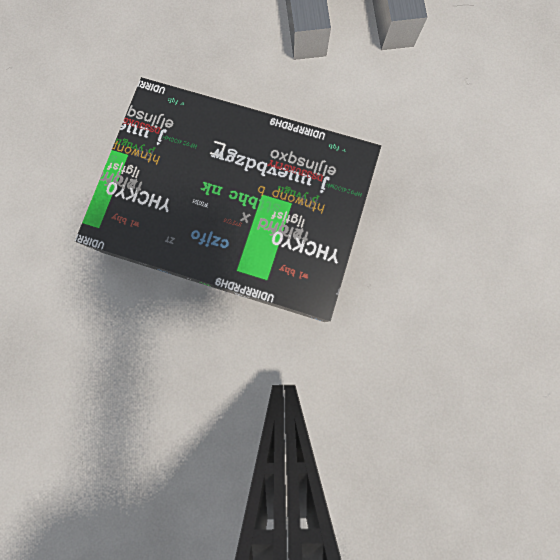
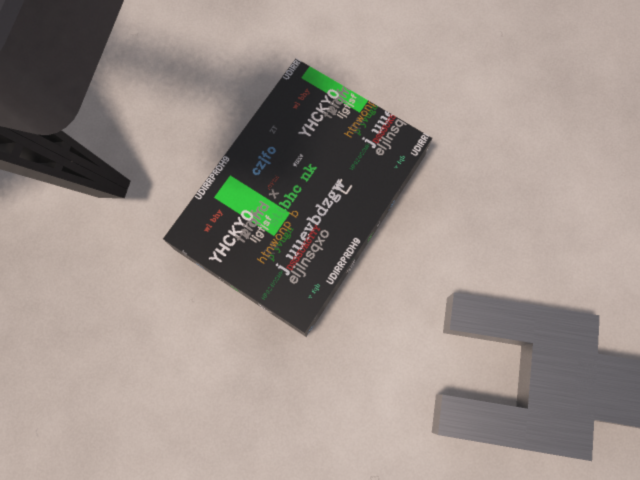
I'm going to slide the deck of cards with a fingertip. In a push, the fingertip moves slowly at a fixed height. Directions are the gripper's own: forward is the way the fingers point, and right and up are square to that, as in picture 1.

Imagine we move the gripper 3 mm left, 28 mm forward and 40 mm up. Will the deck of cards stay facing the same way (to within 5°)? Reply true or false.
false
